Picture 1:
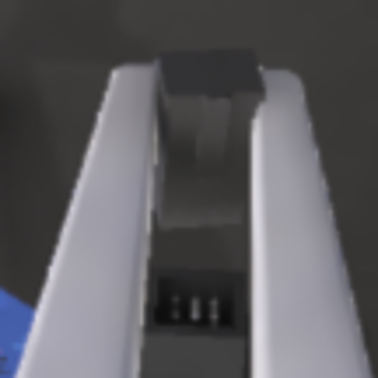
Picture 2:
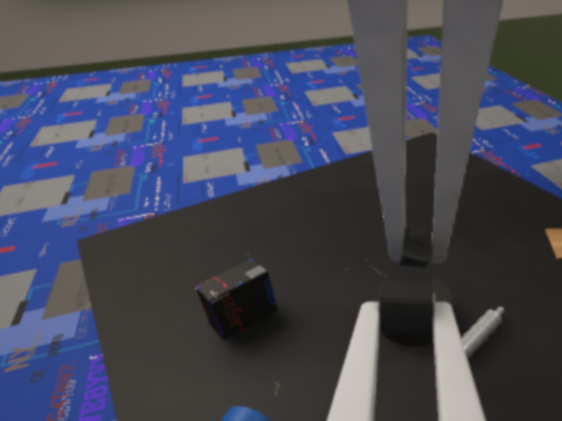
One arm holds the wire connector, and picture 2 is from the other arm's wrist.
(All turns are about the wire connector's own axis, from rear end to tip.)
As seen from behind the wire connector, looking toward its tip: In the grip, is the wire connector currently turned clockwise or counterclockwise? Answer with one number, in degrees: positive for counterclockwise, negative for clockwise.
11

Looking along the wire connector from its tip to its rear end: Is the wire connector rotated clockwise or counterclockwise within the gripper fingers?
Clockwise

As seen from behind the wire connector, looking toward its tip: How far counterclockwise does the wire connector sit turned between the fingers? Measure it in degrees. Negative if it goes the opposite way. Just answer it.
11

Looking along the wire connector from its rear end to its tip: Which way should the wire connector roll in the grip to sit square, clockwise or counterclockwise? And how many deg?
Clockwise, 11°

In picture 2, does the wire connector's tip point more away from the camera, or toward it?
Toward
